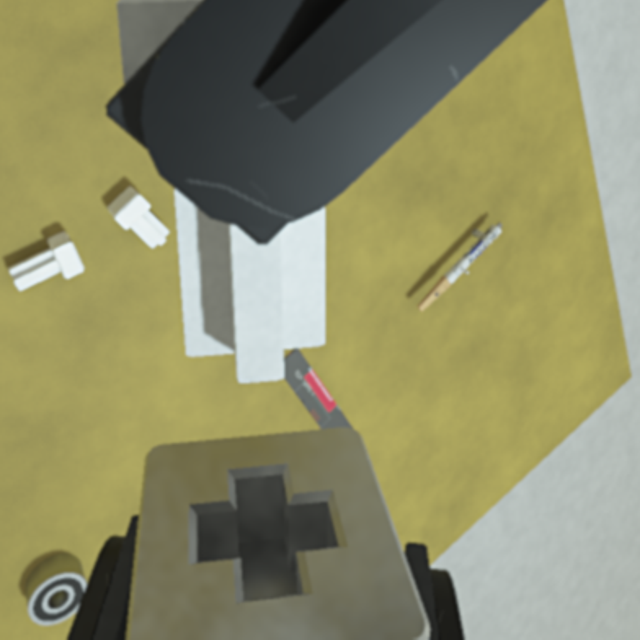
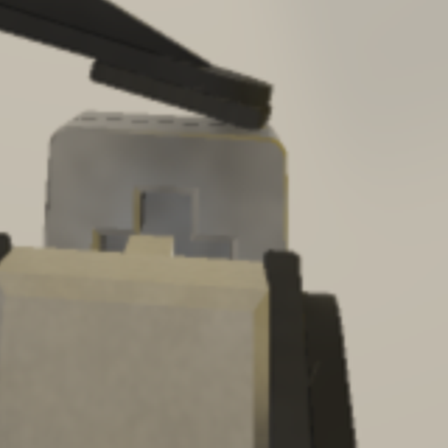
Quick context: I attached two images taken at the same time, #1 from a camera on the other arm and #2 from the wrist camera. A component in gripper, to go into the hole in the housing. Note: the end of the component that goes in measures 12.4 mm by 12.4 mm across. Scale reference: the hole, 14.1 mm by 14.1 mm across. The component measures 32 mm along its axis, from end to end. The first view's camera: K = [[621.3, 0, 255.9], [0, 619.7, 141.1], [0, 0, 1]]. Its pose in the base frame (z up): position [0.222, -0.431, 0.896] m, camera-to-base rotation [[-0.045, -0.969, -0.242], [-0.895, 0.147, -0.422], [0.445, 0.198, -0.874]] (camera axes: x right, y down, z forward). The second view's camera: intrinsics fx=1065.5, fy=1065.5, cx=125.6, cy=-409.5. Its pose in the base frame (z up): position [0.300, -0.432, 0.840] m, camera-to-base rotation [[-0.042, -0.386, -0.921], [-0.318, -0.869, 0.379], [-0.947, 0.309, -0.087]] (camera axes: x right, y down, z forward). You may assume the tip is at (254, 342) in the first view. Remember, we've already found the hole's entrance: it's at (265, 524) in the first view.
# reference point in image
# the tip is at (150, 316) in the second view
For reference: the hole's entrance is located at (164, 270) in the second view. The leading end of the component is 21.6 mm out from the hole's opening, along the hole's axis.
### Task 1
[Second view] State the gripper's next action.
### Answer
It's lined up and straight, so slide it straight in.
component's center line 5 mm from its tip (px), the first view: (252, 293)
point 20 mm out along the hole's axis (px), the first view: (259, 354)
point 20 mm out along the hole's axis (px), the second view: (155, 318)
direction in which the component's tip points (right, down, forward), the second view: [0.07, 0.38, 0.92]
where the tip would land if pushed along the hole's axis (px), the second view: (160, 265)
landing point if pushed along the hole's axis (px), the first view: (261, 528)
